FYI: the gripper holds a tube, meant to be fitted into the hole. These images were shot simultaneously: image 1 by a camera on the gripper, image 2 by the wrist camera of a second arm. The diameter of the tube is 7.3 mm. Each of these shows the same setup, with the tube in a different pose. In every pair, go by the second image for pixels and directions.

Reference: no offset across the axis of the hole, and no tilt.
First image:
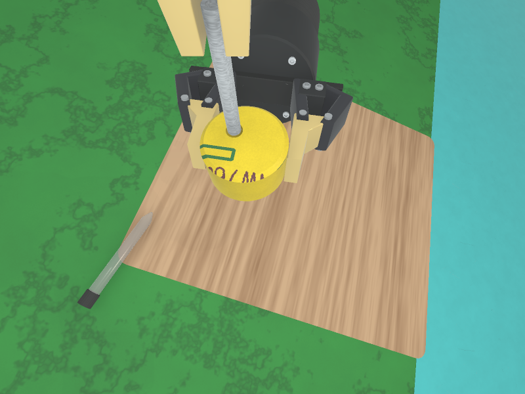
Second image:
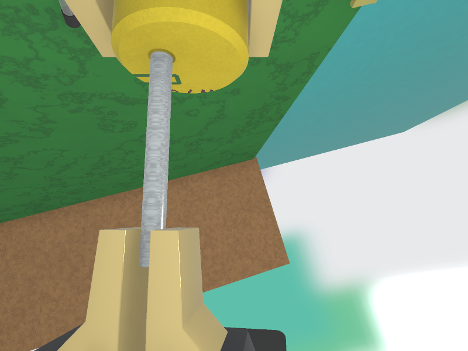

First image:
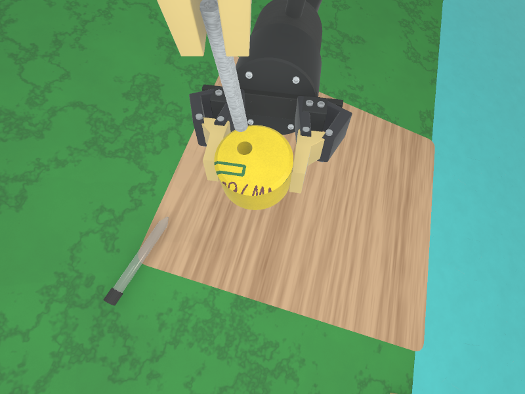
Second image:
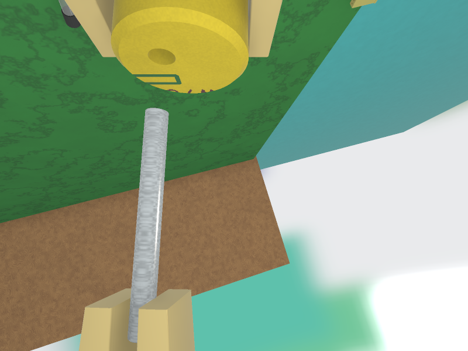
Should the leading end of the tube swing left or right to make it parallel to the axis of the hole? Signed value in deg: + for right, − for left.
-1
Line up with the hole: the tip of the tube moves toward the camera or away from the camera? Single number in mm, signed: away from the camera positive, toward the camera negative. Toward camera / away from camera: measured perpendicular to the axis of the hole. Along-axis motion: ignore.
1.3
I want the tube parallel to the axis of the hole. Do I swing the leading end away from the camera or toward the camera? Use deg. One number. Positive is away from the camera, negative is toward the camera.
2

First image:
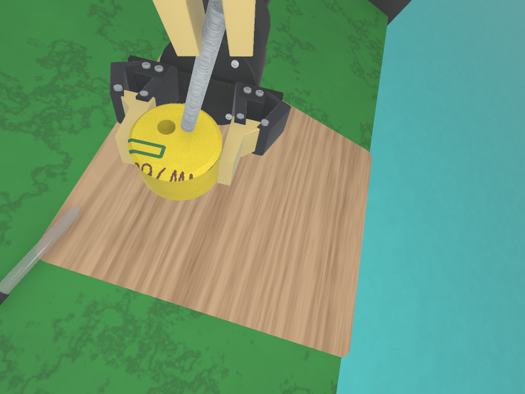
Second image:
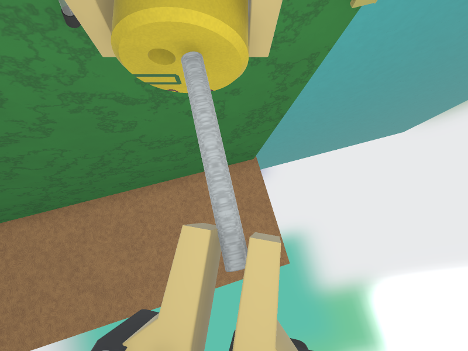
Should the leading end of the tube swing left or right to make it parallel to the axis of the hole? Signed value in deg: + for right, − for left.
12
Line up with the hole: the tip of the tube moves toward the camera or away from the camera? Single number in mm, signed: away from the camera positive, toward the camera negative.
4.5
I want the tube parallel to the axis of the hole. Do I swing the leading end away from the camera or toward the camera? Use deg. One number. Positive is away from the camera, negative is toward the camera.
-6
